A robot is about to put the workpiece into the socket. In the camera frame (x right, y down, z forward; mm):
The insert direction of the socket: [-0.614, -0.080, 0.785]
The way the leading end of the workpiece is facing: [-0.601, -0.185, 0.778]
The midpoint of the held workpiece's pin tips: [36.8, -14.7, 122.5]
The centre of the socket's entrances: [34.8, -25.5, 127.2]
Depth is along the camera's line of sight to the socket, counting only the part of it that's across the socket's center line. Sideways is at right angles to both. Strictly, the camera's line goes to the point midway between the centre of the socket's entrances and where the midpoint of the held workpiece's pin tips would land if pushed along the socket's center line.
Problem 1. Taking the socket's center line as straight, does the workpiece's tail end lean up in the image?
No

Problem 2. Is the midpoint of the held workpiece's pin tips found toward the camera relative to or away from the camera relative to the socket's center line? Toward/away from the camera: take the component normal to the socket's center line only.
Toward

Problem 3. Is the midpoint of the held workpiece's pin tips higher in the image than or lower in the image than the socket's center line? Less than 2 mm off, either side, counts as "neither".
Lower

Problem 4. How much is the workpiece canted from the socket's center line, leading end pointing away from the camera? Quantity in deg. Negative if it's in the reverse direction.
1.1
